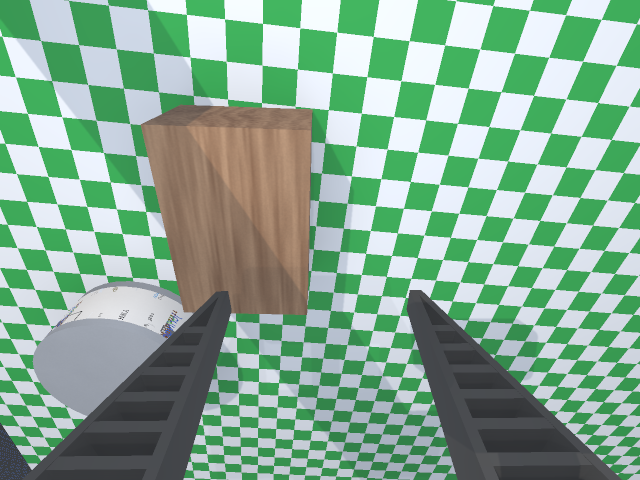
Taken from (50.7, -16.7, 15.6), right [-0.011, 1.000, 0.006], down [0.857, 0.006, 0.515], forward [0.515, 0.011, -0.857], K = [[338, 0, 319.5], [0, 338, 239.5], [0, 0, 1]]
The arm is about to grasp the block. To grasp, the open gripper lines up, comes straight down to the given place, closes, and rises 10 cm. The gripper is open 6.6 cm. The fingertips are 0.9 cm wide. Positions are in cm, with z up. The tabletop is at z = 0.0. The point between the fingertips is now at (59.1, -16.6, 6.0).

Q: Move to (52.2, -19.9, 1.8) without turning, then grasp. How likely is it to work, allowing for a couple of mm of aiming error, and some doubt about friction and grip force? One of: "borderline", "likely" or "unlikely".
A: unlikely
